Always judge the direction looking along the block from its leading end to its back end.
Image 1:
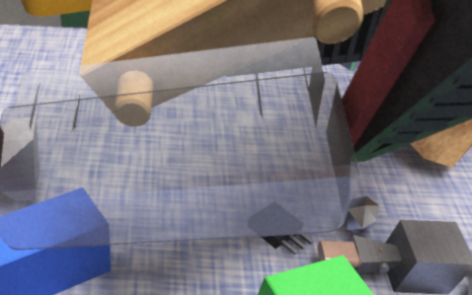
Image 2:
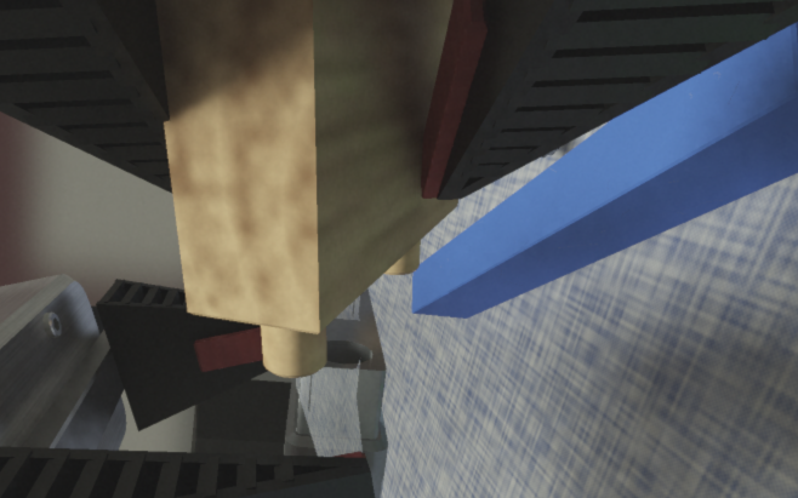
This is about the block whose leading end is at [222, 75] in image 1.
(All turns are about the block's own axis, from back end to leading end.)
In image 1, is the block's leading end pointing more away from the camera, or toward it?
toward

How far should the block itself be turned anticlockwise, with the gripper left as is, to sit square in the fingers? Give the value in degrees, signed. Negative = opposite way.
-23

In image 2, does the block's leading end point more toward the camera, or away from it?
away
